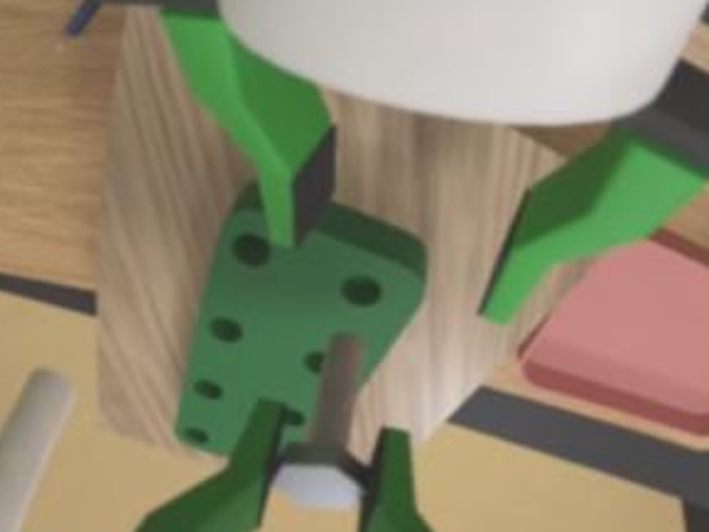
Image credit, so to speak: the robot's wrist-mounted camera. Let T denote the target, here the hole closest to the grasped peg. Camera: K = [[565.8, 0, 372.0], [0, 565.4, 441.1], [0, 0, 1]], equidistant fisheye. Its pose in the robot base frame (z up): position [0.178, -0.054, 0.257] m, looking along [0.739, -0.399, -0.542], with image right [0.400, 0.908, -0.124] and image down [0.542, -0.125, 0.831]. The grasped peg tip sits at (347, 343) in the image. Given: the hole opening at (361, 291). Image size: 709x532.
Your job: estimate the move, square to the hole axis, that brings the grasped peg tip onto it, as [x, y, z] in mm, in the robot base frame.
[0.3, 1.0, 0.0]

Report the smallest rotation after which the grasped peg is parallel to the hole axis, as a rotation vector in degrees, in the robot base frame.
[0, 0, 0]

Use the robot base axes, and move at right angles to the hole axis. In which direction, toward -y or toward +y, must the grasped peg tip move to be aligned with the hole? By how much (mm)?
+y, 1.0 mm

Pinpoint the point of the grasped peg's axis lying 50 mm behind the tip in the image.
(319, 482)

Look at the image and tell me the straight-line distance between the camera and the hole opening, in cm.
19.6 cm

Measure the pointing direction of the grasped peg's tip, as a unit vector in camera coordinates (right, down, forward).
[0.12, -0.83, 0.54]

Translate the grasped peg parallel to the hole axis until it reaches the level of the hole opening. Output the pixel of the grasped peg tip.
(358, 291)
